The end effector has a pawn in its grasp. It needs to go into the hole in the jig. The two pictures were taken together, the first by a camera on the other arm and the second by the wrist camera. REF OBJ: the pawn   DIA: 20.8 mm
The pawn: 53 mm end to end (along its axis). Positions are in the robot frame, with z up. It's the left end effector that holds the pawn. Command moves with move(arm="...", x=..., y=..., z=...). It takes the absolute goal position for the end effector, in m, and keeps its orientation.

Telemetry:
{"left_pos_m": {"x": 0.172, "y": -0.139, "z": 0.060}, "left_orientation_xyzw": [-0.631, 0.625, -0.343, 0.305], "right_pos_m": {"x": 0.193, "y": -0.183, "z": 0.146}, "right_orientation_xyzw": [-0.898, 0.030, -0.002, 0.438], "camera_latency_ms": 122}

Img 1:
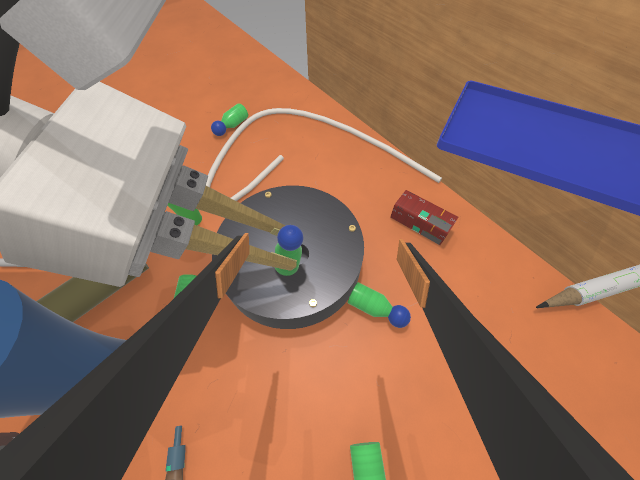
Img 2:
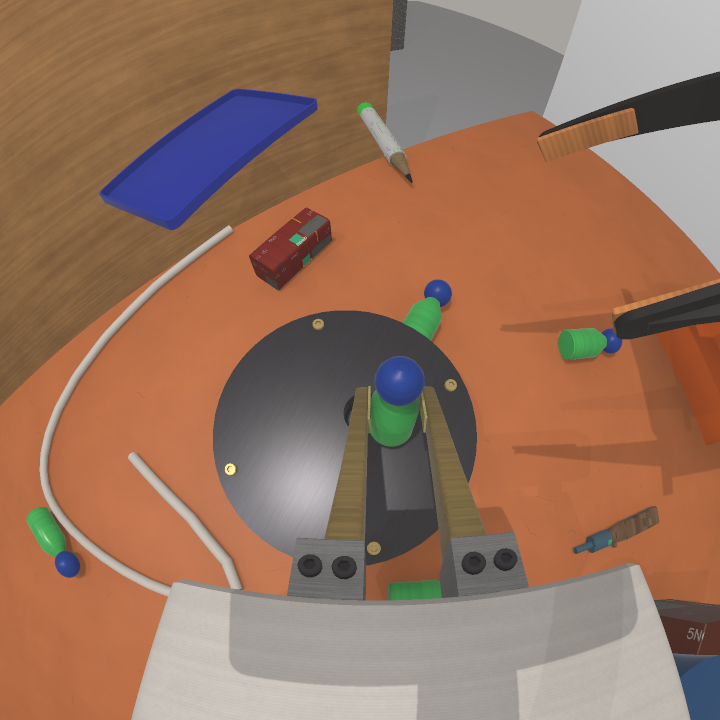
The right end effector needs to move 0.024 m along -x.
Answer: move(arm="right", x=0.169, y=-0.183, z=0.146)
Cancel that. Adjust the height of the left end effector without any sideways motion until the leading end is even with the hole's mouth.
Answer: move(arm="left", x=0.172, y=-0.139, z=0.055)
